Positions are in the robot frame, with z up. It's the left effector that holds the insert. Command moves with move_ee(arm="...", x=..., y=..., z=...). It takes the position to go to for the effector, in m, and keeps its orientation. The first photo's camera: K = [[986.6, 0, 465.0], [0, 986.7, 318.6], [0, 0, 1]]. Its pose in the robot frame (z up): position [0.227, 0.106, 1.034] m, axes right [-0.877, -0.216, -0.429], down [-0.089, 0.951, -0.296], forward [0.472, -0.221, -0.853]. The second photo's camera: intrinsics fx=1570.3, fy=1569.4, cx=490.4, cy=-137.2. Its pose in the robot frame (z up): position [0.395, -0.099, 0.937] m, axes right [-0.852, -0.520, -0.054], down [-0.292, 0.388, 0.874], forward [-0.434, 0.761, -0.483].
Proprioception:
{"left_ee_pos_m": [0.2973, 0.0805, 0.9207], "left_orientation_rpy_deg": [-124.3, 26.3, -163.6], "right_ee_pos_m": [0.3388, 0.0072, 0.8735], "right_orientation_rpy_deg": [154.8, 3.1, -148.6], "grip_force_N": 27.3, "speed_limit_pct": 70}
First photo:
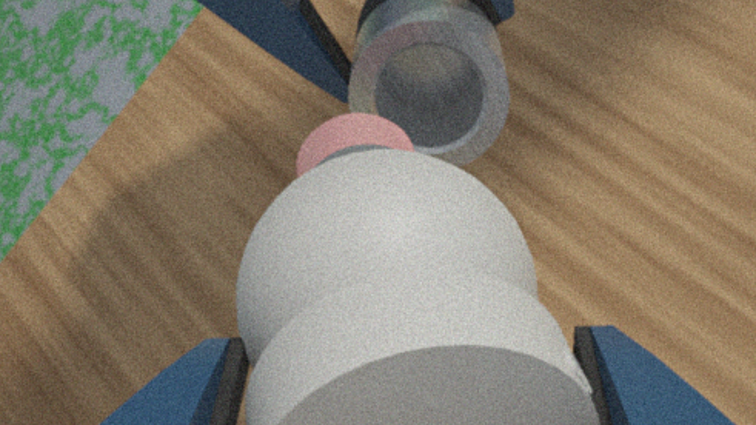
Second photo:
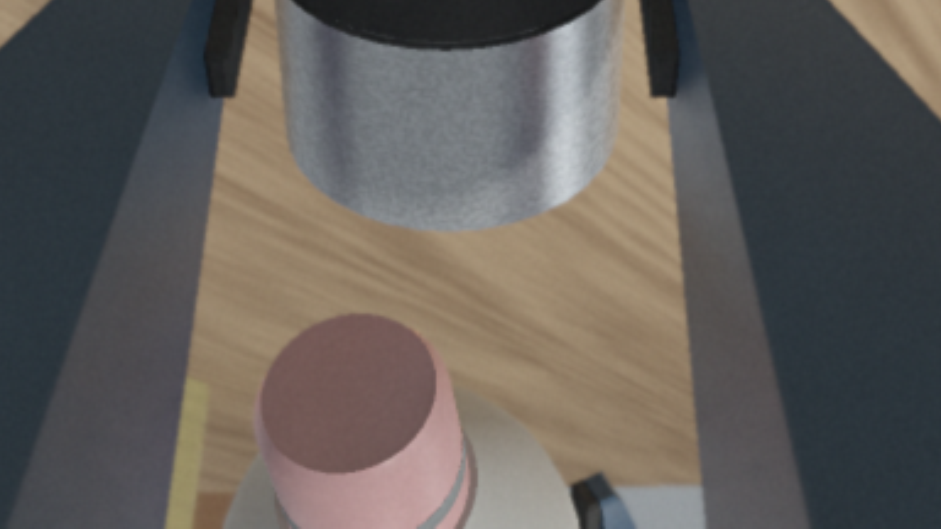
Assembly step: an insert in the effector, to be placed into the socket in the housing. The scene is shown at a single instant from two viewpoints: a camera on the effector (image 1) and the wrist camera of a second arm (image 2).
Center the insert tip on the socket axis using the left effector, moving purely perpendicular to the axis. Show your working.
Now at [0.2973, 0.0805, 0.9207]
Move by [-0.0107, -0.0020, -0.0071]
x: 0.2973 - 0.0107 = 0.2866
y: 0.0805 - 0.0020 = 0.0785
z: 0.9207 - 0.0071 = 0.9136
Answer: move_ee(arm="left", x=0.2866, y=0.0785, z=0.9136)
